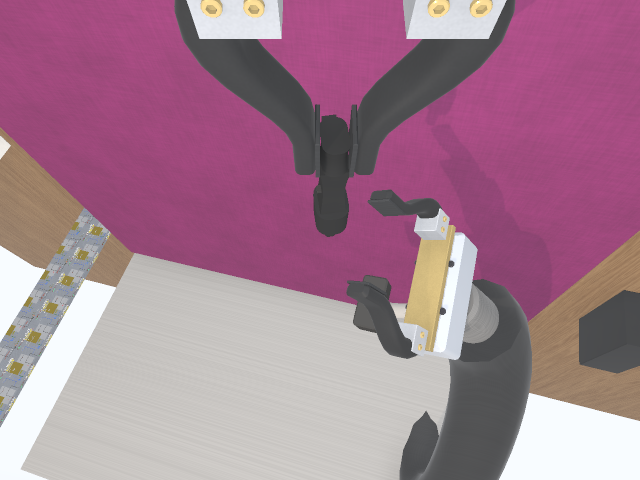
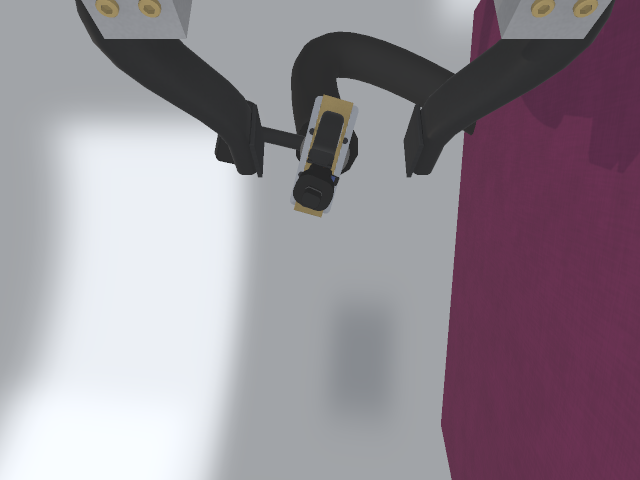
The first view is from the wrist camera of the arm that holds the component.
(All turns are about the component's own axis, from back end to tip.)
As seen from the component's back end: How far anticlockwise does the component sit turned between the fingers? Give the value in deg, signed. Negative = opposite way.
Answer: 8
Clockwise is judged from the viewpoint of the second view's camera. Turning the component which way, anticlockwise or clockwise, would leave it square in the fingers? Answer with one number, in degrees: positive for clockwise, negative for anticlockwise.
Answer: -8
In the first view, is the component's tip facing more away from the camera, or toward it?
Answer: Away
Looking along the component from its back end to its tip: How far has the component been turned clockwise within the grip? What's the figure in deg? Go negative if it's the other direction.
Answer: -8
